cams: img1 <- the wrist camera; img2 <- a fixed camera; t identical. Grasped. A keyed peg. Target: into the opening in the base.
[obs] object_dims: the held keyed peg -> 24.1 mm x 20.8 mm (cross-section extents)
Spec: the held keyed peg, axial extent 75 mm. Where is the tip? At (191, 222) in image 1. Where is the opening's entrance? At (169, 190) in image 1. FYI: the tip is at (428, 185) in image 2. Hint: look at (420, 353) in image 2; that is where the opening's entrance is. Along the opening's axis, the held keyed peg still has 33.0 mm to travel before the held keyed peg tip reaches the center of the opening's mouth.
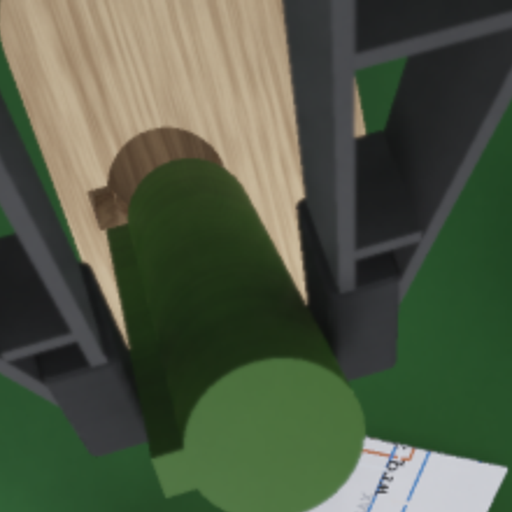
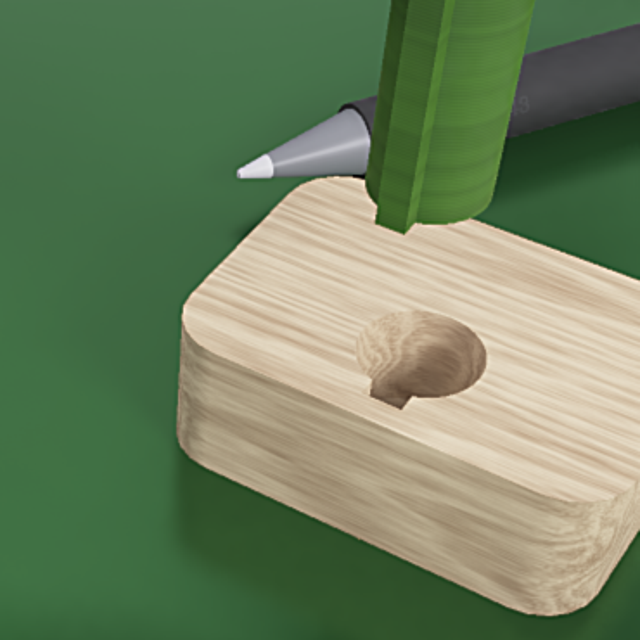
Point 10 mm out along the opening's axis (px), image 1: (175, 207)
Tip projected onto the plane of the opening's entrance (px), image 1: (168, 163)
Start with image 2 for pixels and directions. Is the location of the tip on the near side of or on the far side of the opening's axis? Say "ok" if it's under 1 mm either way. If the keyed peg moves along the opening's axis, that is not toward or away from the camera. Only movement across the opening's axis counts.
Far side
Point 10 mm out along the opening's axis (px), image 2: (429, 309)
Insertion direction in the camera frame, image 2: [0.03, 0.64, 0.77]
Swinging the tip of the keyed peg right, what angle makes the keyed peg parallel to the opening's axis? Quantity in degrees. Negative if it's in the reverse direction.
0.0
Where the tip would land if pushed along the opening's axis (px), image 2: (400, 339)
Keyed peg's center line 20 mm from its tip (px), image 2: (448, 78)
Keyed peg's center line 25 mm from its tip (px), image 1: (213, 278)
